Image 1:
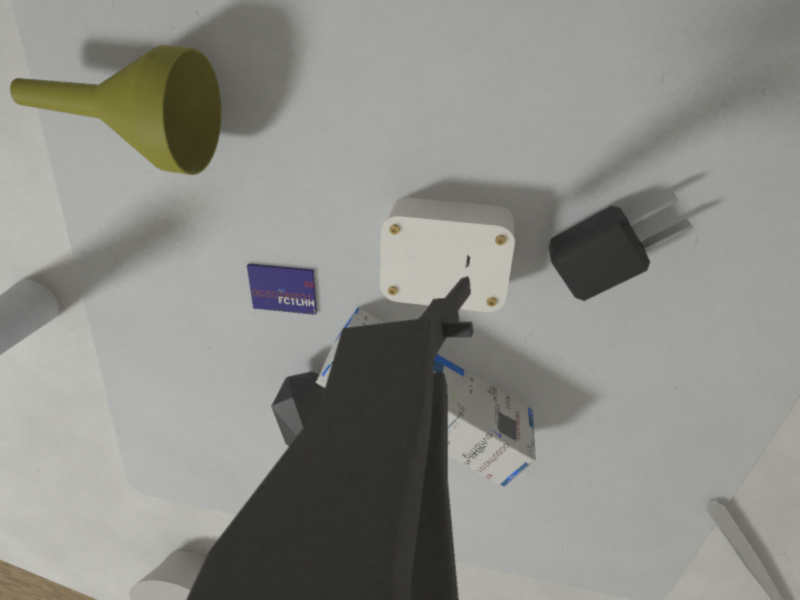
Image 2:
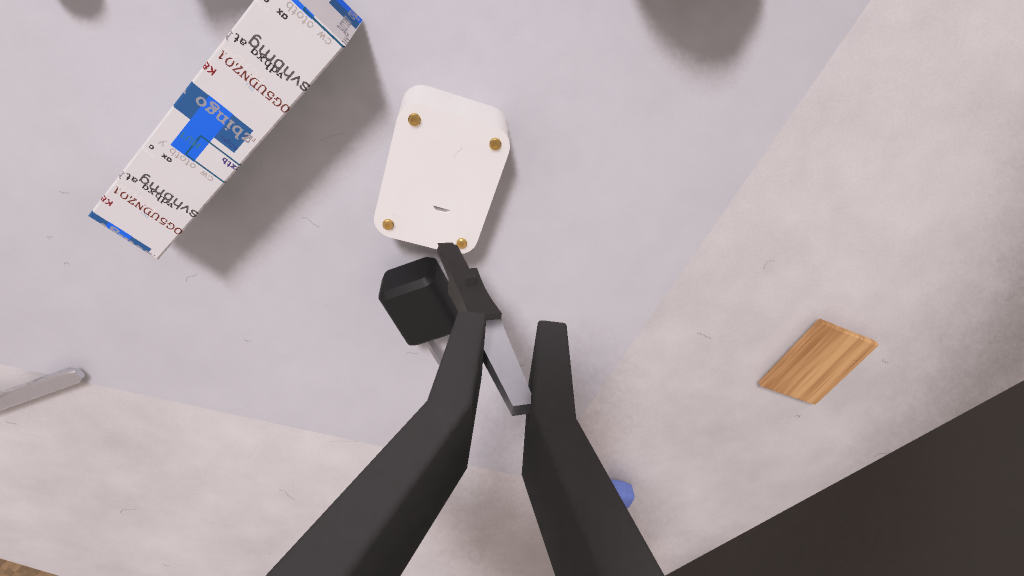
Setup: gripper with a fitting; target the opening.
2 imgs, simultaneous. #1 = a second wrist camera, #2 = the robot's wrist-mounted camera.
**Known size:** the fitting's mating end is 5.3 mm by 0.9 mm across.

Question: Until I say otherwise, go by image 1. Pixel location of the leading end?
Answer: (469, 282)

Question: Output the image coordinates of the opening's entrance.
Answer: (468, 261)

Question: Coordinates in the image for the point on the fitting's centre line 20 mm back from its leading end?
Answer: (454, 301)

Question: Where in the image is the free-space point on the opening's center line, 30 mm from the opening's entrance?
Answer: (463, 300)

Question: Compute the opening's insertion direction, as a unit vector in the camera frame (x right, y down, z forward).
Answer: [0.16, -0.52, 0.84]

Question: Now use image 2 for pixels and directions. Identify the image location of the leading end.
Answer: (445, 243)

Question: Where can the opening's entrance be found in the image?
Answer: (441, 209)

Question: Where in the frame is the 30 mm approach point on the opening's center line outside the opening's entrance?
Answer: (437, 254)

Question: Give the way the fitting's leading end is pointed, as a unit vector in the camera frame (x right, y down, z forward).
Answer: [-0.28, -0.44, 0.86]

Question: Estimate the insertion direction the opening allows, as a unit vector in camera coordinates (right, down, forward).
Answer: [-0.06, -0.58, 0.81]

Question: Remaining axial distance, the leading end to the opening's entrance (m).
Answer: 0.0206 m

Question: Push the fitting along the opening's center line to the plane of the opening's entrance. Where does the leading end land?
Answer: (446, 214)

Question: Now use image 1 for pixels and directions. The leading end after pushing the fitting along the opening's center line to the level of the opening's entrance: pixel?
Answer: (471, 256)

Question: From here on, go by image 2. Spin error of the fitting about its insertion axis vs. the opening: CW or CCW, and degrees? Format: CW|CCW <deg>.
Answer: CCW 14

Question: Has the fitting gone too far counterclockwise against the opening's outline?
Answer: Yes

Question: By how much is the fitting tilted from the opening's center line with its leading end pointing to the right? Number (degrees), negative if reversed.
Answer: -11

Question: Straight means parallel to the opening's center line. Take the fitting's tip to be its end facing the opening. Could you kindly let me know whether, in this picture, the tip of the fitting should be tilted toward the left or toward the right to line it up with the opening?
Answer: The tip should be tilted toward the right.

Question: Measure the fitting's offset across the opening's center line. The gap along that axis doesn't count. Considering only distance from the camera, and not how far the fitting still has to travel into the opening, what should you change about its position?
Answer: Move it closer to the camera

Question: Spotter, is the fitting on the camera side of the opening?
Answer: No

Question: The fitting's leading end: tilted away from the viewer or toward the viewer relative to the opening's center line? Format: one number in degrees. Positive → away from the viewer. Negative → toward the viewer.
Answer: 10

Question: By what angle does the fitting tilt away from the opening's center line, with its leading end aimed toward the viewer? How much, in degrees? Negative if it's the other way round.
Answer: -10

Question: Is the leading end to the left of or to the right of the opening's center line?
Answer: right

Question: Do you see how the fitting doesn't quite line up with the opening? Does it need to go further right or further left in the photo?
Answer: It needs to go further left.
